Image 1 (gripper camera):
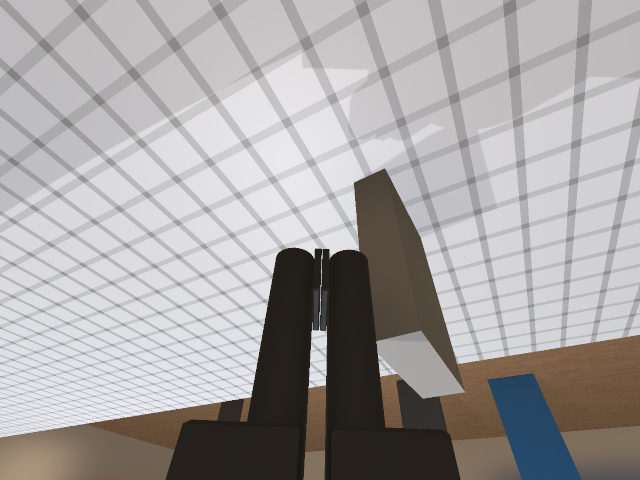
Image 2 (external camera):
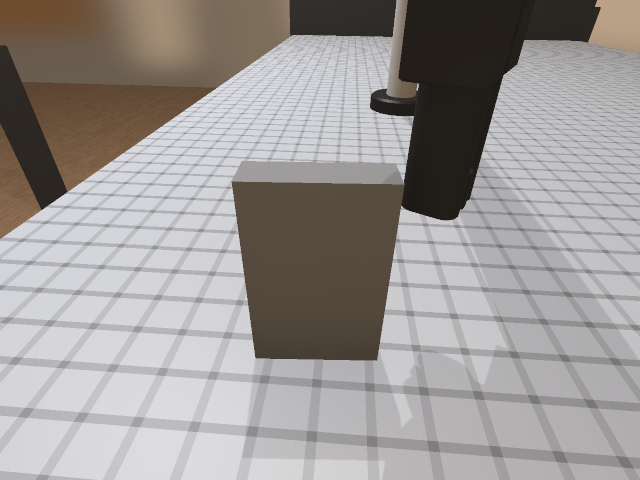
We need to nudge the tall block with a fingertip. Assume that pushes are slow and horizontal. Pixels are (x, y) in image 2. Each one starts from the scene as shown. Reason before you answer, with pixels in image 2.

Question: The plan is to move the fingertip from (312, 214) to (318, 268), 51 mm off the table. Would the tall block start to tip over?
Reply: Center of mass: (317, 272)
The push is 51 mm up, and the edge of the base is 9 mm past the center of mass.
Tipping takes table friction over about 0.2, and most tables have more.
Answer: Yes

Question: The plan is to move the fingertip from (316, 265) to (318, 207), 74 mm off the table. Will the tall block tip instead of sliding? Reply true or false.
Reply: Center of mass: (317, 272)
The push is 74 mm up, and the edge of the base is 9 mm past the center of mass.
Tipping takes table friction over about 0.1, and most tables have more.
Answer: true
